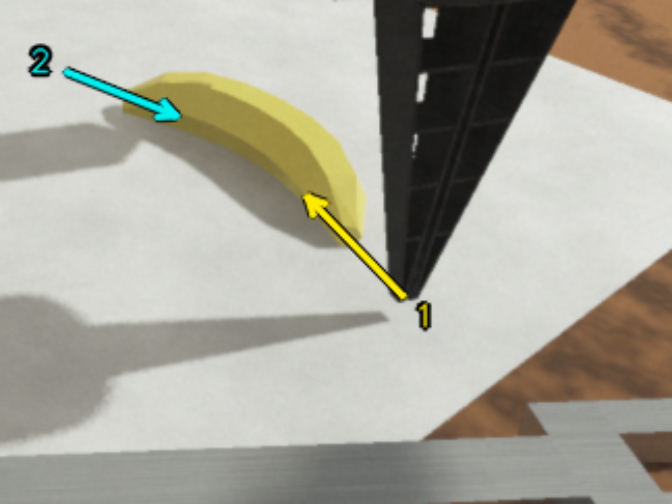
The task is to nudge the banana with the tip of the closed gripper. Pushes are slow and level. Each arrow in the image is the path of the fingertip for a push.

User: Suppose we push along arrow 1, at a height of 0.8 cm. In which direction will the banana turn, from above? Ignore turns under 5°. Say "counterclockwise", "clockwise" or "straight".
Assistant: straight
